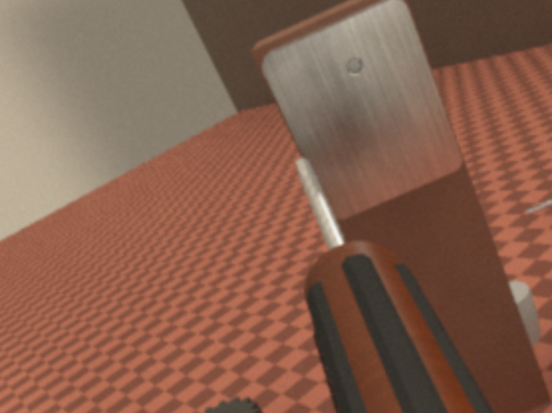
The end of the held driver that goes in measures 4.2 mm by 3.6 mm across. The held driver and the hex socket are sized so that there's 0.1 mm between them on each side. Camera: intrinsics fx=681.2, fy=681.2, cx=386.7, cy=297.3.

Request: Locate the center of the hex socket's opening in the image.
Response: [354, 66]
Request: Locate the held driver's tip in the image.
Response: [302, 164]
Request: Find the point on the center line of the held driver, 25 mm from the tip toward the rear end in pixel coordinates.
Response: [317, 200]
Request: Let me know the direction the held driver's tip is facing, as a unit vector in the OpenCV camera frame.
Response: [-0.26, -0.52, 0.82]
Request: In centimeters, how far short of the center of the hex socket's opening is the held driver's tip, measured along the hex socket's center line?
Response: Unclear from nearly end-on: roughly 0.40 to 2.60 cm. A look from the side would help.
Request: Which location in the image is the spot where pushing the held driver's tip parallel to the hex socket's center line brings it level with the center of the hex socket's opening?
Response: [302, 151]
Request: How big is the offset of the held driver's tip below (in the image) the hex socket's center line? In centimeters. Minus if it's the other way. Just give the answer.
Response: +2.41
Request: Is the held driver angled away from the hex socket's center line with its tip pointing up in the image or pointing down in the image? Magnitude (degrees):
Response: up, 7°
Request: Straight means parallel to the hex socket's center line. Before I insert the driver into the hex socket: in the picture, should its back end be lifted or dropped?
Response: Lifted
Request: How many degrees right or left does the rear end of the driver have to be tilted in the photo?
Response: 9° left.
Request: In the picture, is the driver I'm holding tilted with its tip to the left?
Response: Yes
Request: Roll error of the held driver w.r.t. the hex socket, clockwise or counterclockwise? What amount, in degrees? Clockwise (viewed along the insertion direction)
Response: Can't tell exactly from this view: probably between 42° clockwise and 10° clockwise. A closer look or another angle would help.
